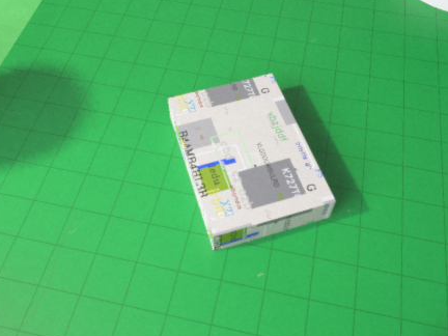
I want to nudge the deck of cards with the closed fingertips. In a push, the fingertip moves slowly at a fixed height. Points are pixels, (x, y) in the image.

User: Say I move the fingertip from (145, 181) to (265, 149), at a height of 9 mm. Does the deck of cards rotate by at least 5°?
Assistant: No
